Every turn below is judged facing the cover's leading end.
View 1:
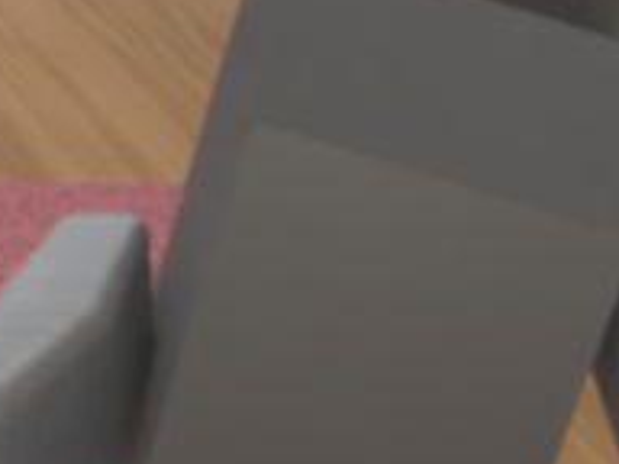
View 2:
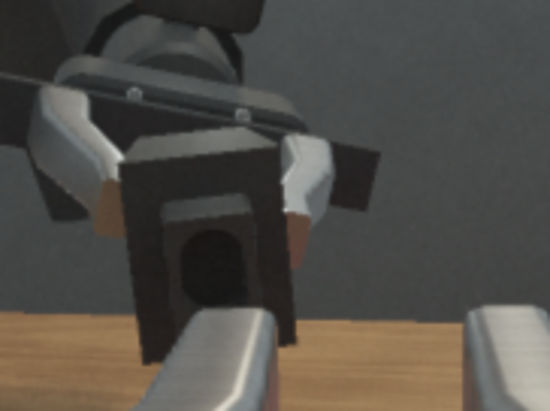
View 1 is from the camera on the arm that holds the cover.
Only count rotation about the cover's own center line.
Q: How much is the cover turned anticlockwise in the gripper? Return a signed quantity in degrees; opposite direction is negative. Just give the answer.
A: 18
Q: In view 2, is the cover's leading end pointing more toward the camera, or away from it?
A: toward
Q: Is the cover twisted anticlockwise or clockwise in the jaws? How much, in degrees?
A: anticlockwise, 18°
